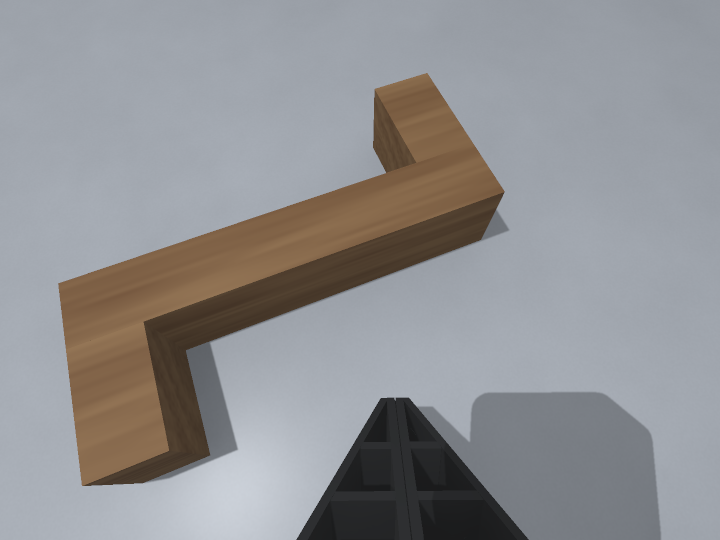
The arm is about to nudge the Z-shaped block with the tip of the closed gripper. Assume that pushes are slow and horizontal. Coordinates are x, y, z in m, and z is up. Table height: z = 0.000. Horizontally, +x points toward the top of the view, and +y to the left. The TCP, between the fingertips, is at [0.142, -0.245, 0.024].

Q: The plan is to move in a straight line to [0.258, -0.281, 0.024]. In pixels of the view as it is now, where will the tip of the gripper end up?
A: [480, 84]

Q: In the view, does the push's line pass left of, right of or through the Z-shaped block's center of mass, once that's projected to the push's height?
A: Right of it

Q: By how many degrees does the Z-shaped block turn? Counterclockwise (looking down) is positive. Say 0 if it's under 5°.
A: 17
